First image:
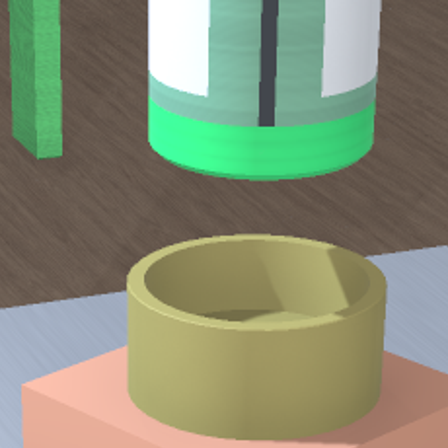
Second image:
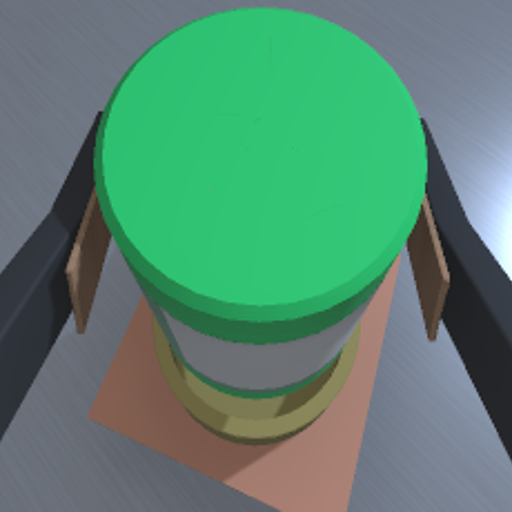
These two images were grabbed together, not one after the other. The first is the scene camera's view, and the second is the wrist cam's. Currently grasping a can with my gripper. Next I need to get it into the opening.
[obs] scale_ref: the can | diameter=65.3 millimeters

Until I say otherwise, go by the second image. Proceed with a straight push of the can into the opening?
Yes. It's lined up and straight, so push it straight in.
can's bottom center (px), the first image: [260, 145]
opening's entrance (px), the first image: [256, 279]
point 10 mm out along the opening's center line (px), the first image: [257, 247]
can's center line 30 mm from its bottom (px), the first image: [263, 42]
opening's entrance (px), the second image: [256, 309]
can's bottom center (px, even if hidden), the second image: [257, 279]
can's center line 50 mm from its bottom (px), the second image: [259, 227]
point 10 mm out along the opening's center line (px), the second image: [257, 302]
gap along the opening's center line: 41.2 mm
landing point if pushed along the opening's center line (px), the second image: [257, 309]
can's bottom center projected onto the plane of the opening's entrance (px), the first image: [256, 279]
